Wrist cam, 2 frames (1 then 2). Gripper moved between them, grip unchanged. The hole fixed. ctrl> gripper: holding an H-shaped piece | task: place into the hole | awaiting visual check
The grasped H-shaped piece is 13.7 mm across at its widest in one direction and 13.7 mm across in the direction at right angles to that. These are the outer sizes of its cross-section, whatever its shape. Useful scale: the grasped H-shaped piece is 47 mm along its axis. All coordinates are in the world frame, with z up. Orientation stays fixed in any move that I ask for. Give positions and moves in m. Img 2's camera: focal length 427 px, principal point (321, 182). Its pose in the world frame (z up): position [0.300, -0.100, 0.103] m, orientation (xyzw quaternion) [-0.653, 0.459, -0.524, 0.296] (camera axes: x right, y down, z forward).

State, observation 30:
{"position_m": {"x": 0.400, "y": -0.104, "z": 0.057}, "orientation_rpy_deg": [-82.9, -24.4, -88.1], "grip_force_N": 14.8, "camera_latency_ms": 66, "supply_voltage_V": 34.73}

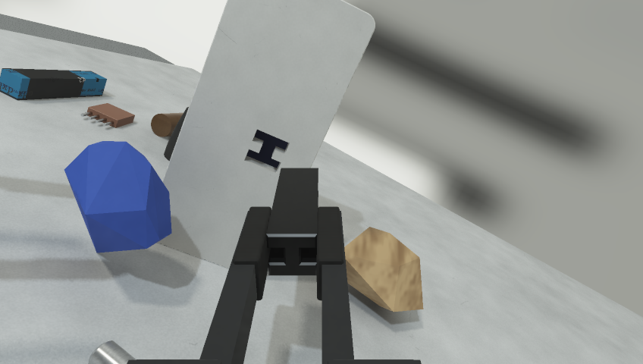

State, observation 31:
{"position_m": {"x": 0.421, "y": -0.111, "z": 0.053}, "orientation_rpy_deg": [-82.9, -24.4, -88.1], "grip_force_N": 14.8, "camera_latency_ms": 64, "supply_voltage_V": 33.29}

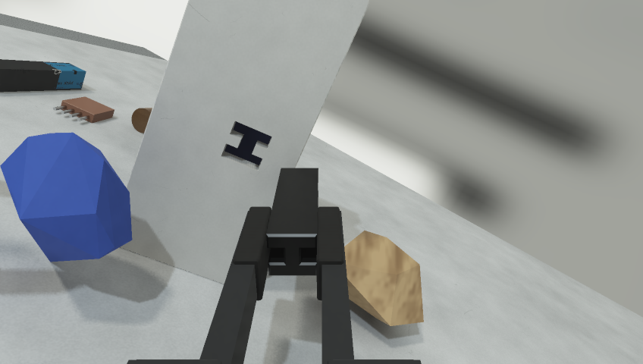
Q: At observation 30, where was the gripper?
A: {"x": 0.400, "y": -0.104, "z": 0.057}

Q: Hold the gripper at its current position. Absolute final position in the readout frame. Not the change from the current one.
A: {"x": 0.421, "y": -0.111, "z": 0.053}
